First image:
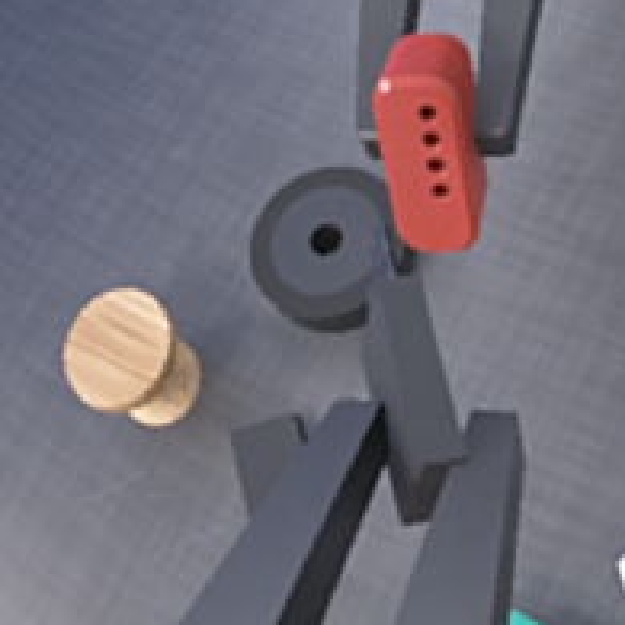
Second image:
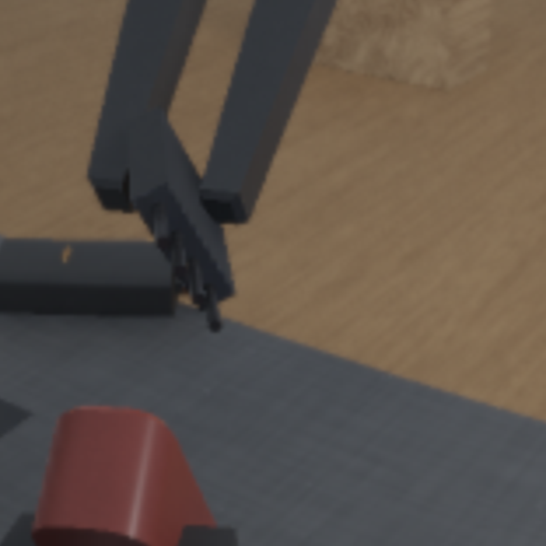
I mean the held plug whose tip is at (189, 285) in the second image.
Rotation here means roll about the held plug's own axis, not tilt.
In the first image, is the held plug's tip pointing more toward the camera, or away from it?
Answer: away
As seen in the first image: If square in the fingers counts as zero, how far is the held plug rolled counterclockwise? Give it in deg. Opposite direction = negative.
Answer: -24
